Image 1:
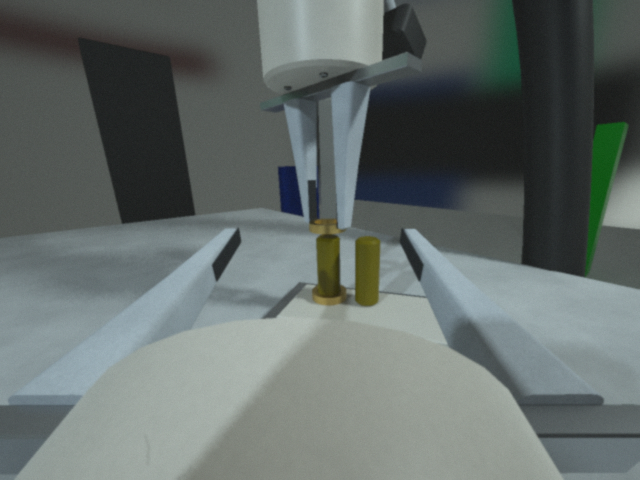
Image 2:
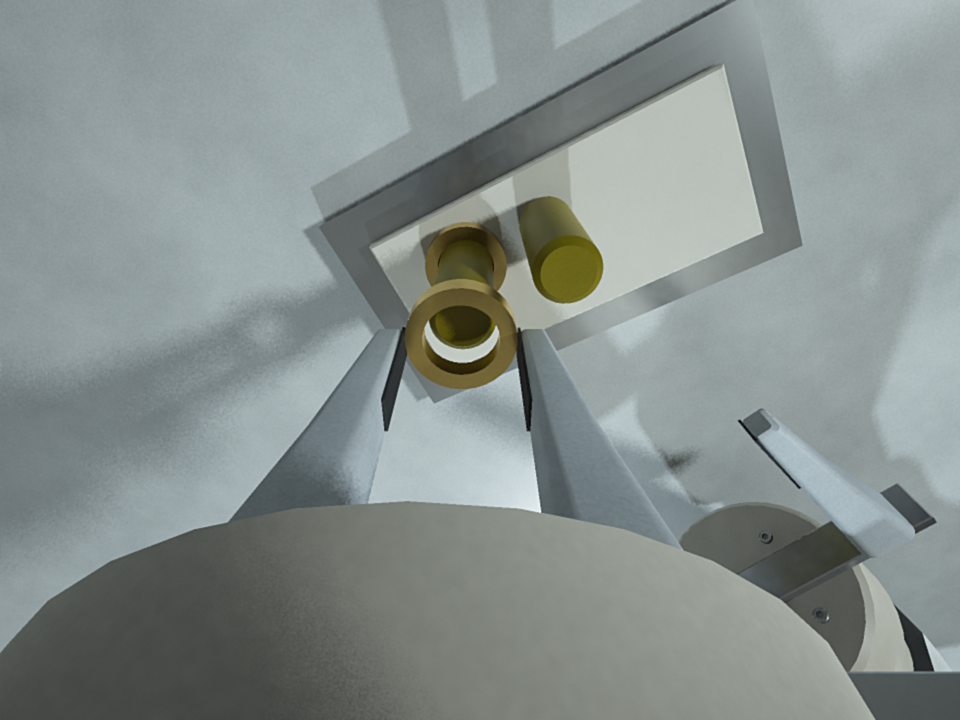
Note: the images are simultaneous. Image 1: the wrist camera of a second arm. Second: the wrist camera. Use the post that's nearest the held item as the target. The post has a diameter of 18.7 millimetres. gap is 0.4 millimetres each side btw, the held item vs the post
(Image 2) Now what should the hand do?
It's lined up and straight, so guide it straight on.
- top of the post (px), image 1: (327, 236)
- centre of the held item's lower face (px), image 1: (327, 230)
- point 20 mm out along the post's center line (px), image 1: (327, 210)
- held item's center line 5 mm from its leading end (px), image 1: (327, 223)
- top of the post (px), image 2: (462, 322)
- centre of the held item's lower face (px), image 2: (461, 330)
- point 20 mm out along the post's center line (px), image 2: (460, 357)
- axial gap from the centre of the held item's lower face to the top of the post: 5 mm
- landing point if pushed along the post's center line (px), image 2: (462, 322)
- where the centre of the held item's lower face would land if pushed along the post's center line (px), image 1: (327, 236)
